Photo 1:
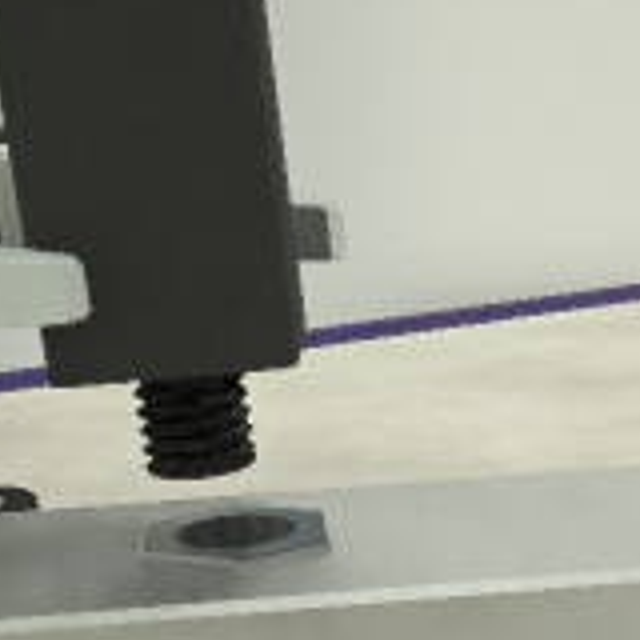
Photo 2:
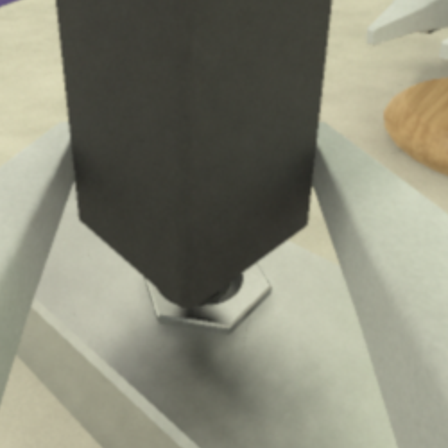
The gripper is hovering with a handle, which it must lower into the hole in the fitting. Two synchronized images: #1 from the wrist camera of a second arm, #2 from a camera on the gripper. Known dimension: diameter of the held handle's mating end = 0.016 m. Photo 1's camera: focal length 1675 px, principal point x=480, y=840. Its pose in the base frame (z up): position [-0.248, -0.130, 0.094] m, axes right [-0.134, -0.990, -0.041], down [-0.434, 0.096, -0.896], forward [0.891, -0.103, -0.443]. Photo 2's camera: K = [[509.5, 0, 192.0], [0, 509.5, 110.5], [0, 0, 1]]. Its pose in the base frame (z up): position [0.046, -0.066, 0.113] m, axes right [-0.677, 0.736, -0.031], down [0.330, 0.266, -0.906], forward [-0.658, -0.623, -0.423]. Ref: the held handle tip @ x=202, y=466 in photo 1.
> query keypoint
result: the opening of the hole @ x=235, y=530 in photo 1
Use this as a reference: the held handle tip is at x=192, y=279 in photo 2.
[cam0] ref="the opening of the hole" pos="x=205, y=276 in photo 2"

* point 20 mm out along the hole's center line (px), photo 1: x=219, y=384
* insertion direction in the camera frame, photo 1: [0.04, 0.90, 0.44]
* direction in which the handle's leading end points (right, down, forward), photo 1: [0.07, 0.89, 0.45]
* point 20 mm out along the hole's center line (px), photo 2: x=203, y=202
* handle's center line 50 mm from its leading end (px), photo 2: x=192, y=43
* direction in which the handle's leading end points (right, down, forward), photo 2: [0.00, 0.90, 0.44]
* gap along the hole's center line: 7.3 mm
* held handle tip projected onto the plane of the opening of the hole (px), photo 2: x=193, y=306
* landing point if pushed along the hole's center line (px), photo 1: x=208, y=517
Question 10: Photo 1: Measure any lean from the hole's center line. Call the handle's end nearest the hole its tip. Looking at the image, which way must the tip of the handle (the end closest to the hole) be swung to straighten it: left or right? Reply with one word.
left
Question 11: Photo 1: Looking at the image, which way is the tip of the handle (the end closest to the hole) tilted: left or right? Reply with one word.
right
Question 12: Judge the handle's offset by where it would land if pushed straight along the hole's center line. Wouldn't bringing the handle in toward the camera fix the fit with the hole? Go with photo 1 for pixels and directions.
Yes
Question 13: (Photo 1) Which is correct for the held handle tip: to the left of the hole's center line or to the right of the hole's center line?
left
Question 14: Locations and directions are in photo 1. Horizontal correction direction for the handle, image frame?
right
